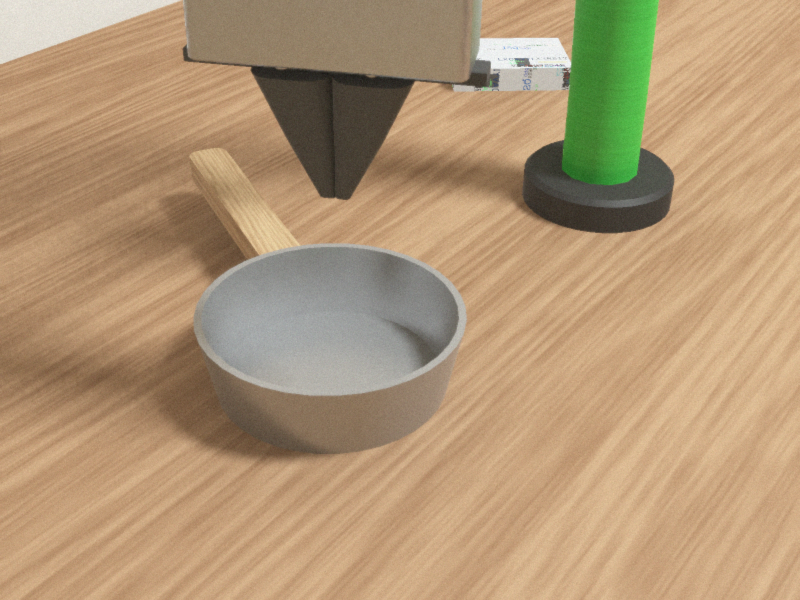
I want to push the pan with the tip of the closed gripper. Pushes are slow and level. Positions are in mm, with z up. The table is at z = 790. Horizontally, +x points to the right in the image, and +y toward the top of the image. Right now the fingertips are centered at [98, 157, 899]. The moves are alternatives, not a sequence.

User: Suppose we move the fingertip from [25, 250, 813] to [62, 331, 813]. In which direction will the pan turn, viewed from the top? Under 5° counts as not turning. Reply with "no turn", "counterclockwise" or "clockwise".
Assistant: clockwise

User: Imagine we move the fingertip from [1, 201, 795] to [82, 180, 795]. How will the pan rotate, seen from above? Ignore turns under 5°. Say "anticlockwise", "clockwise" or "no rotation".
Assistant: anticlockwise

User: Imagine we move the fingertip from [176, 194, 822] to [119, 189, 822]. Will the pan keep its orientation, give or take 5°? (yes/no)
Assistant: yes

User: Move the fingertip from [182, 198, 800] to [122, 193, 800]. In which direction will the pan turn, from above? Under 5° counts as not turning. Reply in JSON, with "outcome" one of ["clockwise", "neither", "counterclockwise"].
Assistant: {"outcome": "neither"}

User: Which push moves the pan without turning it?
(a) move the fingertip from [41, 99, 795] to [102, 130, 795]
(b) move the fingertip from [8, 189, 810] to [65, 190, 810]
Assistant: (b)

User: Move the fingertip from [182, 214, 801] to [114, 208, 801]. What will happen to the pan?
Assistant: It slides, and turns counterclockwise by about 15° (seen from above).
